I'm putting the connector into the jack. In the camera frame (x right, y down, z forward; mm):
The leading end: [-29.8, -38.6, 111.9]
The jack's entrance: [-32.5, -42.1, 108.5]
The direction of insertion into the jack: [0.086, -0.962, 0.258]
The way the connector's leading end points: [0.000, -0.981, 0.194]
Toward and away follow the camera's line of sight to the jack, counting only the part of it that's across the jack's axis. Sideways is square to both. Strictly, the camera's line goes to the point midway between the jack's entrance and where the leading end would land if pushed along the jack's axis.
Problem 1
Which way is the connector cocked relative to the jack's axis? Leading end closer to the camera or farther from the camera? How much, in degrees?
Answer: 2° closer

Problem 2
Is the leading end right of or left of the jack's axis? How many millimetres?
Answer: 4.2 mm right

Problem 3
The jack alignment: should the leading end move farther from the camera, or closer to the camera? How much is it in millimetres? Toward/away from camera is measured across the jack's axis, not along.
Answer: 2.8 mm closer

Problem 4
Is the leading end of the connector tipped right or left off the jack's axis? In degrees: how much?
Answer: 6° left
